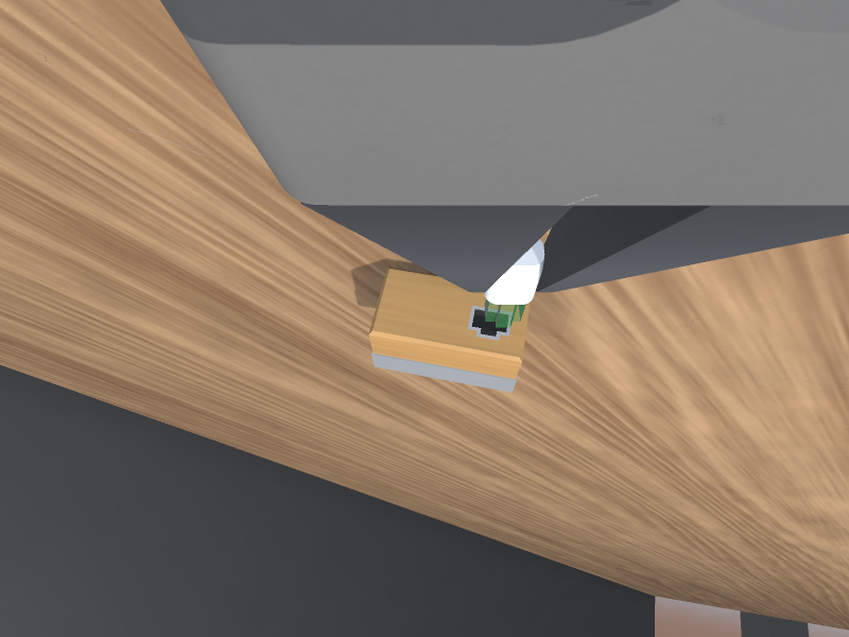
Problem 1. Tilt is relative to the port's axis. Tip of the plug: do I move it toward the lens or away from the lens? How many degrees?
Away from the lens, 2°

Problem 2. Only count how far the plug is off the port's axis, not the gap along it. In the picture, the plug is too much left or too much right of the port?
Too much right

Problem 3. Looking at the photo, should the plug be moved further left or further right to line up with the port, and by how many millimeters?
Further left, 3.3 mm

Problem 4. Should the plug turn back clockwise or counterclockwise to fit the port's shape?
clockwise

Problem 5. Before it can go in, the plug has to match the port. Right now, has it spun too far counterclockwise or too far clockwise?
counterclockwise
